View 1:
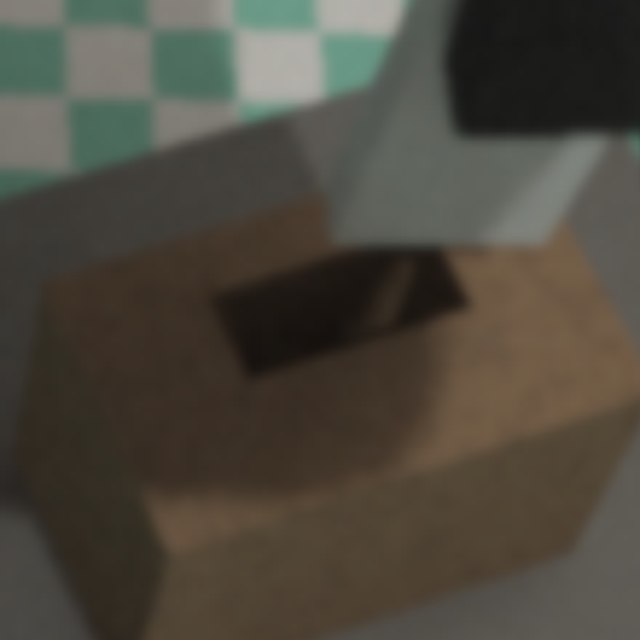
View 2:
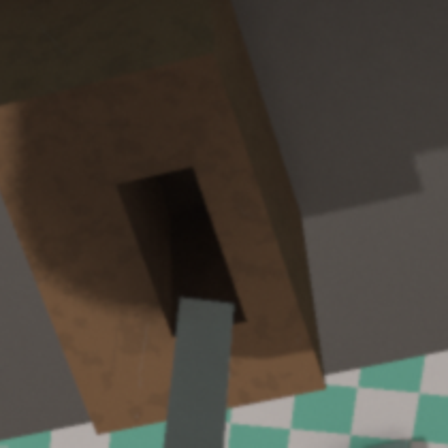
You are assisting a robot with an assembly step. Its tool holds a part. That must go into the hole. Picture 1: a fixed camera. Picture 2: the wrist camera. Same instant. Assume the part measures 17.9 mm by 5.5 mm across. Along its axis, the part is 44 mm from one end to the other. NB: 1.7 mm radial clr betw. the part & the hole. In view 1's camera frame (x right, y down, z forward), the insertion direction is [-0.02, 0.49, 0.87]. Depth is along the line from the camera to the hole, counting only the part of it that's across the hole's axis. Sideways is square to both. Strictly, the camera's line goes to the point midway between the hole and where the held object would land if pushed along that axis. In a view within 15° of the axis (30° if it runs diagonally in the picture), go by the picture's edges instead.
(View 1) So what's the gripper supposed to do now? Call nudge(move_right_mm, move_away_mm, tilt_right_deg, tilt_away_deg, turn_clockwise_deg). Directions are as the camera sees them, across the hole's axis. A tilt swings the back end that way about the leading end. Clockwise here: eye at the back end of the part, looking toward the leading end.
nudge(-4.9, -4.6, -3, 4, -19)
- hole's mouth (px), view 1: x=340, y=301
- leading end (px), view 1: x=434, y=215
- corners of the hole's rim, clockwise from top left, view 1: x=206, y=295, x=430, y=224, x=474, y=307, x=248, y=380
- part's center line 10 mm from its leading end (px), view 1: x=462, y=161
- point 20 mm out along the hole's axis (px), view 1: x=382, y=180
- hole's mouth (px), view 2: x=182, y=254
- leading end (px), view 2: x=203, y=367
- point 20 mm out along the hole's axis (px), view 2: x=185, y=380
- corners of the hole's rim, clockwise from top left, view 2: x=115, y=184, x=192, y=166, x=247, y=321, x=172, y=337
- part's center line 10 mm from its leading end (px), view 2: x=197, y=438
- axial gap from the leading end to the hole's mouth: 10.6 mm
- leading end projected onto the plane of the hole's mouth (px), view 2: x=200, y=301
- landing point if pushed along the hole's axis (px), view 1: x=410, y=277
